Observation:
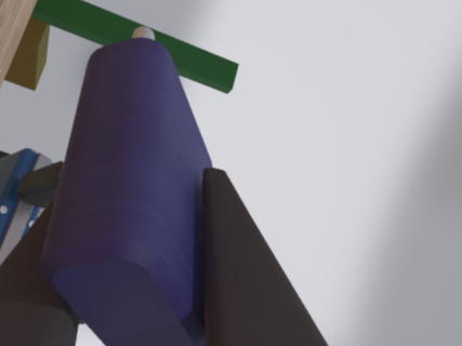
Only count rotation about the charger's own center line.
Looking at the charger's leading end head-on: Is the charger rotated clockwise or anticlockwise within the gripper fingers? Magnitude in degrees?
Clockwise, 18°

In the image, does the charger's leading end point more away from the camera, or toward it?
Away
